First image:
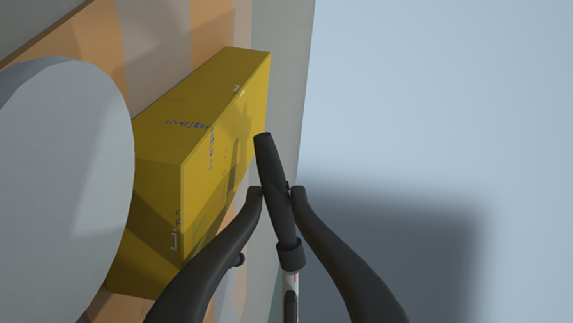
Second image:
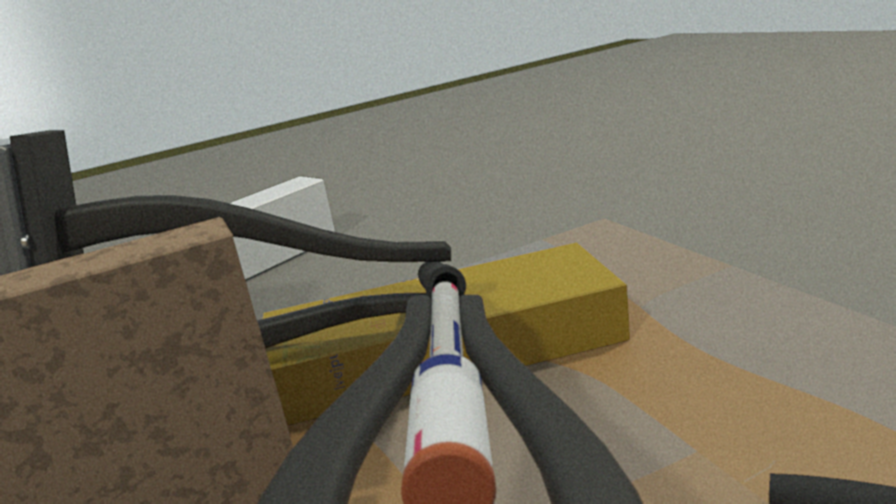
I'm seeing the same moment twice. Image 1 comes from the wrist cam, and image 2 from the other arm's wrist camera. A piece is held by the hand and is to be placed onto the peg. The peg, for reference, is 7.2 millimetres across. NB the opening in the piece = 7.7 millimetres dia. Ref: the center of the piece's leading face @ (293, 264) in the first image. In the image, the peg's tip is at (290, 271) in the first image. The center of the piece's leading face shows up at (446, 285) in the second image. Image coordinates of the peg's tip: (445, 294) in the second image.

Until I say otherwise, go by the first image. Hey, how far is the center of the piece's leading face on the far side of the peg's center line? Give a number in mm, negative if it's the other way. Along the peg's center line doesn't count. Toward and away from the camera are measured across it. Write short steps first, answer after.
The first image: leading end at (293, 264), peg at (290, 271)
The second image: leading end at (446, 285), peg at (445, 294)
Let g be the gap along the axis, d the offset away from the first image's camera, and s the offset to the right in the first image
s ≈ 1.5 mm
In the first image it looks 3.0 mm out along the axis: 0.87 g + 0.49 d = 3.0
In the second image it looks 0.4 mm across the axis (right is positive): 1.0 d - 0.04 s = 0.4
Solving: g = 3.2 mm, d = 0.5 mm
Answer: 0.5

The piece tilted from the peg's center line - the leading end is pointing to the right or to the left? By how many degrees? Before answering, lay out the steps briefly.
Leading end at (293, 264)
50 mm back along its center line: (267, 158)
If it were straight, that would be at (294, 151)
The difference has a component of 26.6 px to the left
At about 2.51 px/mm, that's 26.6 / 2.51 = 10.6 mm
Its rear end leans asin(10.6 / 50) = 12° that way, so its leading end points to the right
Answer: right, 12°
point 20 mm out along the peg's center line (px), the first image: (290, 228)
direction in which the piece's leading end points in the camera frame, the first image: [0.21, 0.91, 0.36]
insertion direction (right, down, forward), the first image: [0.00, 0.97, 0.26]
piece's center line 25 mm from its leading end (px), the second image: (437, 279)
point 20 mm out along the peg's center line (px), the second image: (444, 274)
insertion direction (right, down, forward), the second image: [0.01, 0.25, -0.97]
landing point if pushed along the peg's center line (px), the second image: (446, 289)
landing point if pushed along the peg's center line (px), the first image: (293, 270)
